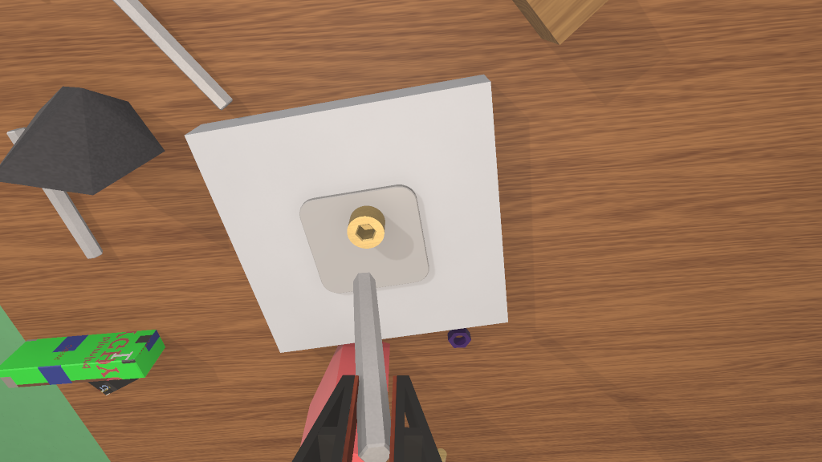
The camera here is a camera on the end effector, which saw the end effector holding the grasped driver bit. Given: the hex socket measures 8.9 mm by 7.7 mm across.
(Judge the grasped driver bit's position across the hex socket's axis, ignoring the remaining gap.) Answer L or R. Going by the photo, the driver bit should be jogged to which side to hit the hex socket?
L
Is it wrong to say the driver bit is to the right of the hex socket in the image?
No
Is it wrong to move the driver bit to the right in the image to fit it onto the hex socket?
Yes
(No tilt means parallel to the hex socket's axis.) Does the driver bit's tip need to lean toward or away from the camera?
It needs to lean toward the camera.
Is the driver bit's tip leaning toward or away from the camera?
It's leaning away from the camera.
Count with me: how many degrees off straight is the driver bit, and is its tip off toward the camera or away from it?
3 degrees, away from the camera.
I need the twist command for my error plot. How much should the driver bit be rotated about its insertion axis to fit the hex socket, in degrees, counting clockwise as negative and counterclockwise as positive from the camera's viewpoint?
11°
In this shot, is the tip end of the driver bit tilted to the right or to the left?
It's tilted to the left.
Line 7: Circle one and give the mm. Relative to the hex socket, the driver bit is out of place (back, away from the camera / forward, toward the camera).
Forward, toward the camera, 3.9 mm
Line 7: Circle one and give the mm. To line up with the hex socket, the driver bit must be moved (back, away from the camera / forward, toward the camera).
Back, away from the camera, 3.9 mm
